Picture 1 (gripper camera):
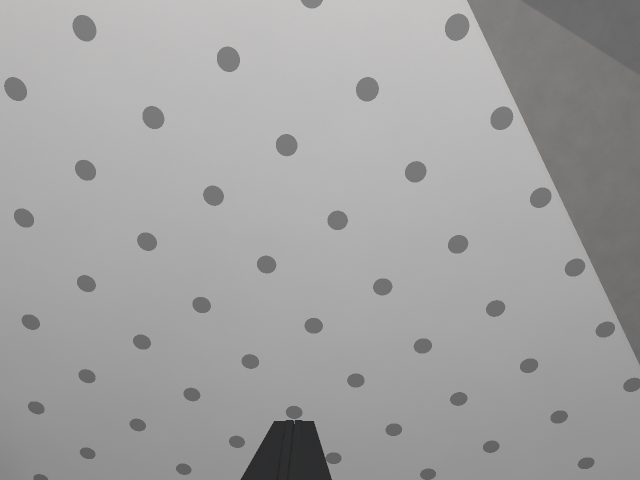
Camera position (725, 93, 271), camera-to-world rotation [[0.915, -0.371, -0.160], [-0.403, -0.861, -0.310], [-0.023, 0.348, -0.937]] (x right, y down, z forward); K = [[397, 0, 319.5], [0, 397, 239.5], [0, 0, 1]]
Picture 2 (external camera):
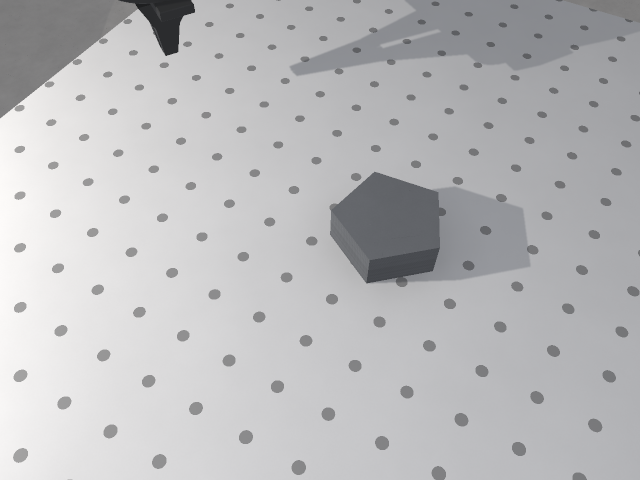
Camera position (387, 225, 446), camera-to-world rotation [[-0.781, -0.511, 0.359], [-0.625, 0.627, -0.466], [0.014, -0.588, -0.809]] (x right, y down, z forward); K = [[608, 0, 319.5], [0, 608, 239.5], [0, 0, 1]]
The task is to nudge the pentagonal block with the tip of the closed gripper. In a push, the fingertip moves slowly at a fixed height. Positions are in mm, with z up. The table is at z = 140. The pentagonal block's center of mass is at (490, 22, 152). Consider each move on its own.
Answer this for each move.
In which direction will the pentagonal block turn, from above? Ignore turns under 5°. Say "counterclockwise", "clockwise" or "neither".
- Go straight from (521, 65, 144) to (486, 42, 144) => counterclockwise
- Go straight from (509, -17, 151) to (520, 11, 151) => counterclockwise
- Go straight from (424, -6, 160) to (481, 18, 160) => neither
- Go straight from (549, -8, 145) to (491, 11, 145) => clockwise
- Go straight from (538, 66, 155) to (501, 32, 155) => neither
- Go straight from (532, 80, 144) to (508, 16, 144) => clockwise
